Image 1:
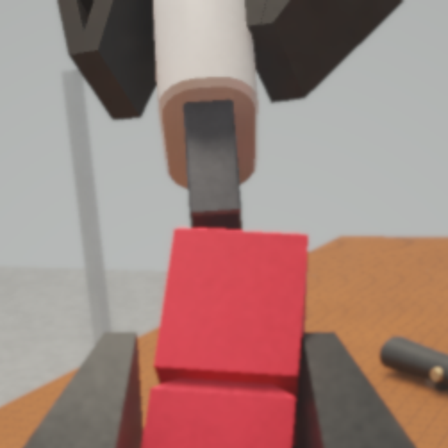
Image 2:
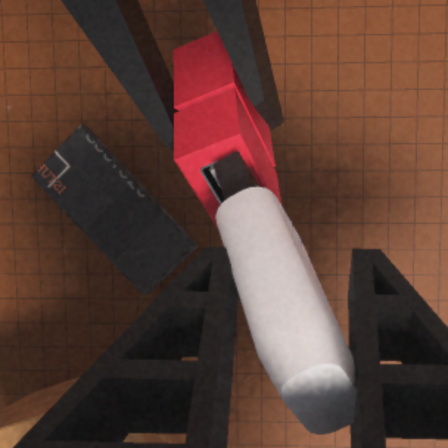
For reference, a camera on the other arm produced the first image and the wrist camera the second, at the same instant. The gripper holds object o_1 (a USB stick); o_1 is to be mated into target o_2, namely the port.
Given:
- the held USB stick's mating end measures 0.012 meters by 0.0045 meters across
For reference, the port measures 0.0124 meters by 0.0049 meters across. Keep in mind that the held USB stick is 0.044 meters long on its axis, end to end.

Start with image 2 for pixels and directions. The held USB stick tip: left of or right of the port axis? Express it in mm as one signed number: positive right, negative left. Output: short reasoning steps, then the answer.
Leading end at [242, 184], port at [231, 192]
Gap along the axis ≈ 2.2 mm
Pushed straight in, it lands at [241, 176]
Its miss has a component of 11.1 px right
Scale that way ≈ 6.23 px/mm
Offset = 11.1 / 6.23 = 1.8 mm
Answer: +1.8
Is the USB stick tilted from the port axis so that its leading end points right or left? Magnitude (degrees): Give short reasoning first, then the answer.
Leading end at [242, 184]
30 mm back along its center line: [291, 314]
If it were straight, that would be at [258, 331]
The difference has a component of 34.5 px right
At about 7.79 px/mm, that's 34.5 / 7.79 = 4.4 mm
Its rear end leans asin(4.4 / 30) = 8° that way, so its leading end points left
Answer: left, 8°
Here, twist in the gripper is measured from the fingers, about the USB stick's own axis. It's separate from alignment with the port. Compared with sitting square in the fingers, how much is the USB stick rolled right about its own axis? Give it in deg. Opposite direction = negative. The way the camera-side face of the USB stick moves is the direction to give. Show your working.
Across its leading end, its midline runs from [230, 191] to [255, 177]
Square in the fingers, that would run from [228, 186] to [256, 182]
So it's rolled about 24° left
Answer: -24
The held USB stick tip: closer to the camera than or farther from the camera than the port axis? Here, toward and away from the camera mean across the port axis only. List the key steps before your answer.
Image 2: leading end at [242, 184], port at [231, 192]
Image 1: leading end at [217, 251], port at [246, 287]
Let g be the gap along the axis, d the offset away from image 2's camera, and s the offset to the right in image 2
s ≈ 1.8 mm
In image 2 it looks -1.0 mm out along the axis: 0.63 g + 0.78 d - 0.01 s = -1.0
In image 1 it looks 2.9 mm out along the axis: 0.86 g - 0.46 d - 0.22 s = 2.9
Solving: g = 2.2 mm, d = -3.0 mm
Answer: closer
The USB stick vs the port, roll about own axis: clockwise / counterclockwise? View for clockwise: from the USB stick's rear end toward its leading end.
counterclockwise
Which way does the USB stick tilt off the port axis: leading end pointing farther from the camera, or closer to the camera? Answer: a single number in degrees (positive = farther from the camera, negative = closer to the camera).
+4
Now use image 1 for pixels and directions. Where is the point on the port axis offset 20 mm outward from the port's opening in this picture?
[265, 113]
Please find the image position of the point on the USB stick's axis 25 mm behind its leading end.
[203, 37]
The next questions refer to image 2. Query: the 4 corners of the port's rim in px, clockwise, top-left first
[201, 169], [229, 158], [260, 213], [233, 222]
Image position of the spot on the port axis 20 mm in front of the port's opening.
[239, 280]
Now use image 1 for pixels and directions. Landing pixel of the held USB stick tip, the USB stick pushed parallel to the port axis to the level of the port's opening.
[215, 272]
